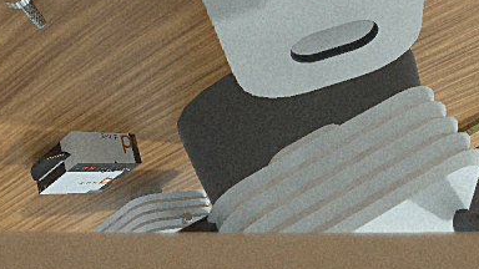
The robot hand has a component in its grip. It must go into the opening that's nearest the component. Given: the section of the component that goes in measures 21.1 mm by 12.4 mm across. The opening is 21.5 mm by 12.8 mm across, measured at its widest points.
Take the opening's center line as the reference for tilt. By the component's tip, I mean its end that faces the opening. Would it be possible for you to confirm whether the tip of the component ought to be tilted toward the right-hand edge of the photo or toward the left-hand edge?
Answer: It ought to be tilted toward the right-hand edge.
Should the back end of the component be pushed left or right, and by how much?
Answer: Left, 15°
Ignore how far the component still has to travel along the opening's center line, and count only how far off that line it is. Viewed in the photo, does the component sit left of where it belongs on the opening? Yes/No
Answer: Yes
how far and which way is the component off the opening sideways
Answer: 15.1 mm left
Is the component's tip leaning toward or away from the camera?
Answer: It's leaning away from the camera.
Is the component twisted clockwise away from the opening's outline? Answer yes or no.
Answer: Yes
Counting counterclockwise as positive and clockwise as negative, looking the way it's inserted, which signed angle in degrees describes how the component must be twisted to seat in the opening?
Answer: 3°
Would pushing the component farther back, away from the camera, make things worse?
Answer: Yes
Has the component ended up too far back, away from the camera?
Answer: Yes
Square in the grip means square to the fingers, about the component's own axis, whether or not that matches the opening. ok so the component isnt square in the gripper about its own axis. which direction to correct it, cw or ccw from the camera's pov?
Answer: cw
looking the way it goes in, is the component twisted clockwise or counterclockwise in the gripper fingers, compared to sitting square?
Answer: counterclockwise
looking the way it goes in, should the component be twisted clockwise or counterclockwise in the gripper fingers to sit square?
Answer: clockwise
